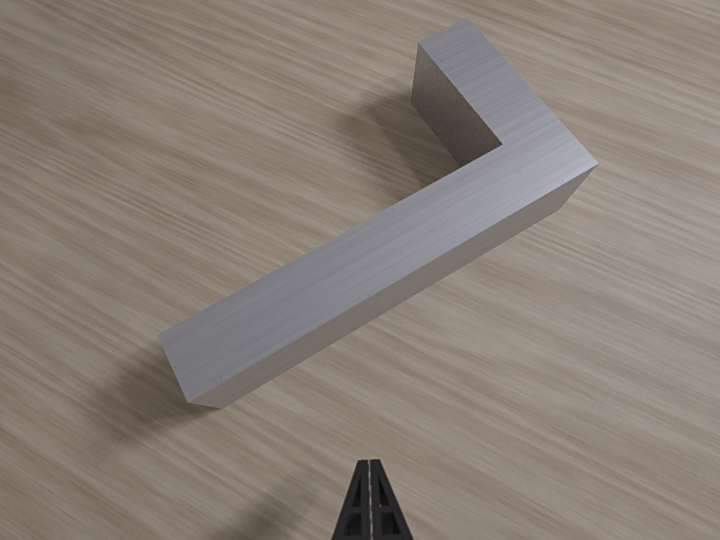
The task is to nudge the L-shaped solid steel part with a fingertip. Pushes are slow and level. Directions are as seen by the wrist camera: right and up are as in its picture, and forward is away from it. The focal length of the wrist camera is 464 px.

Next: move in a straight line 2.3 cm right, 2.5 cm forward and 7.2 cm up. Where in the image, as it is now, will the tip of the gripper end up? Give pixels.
(435, 222)

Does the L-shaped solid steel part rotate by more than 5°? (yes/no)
no
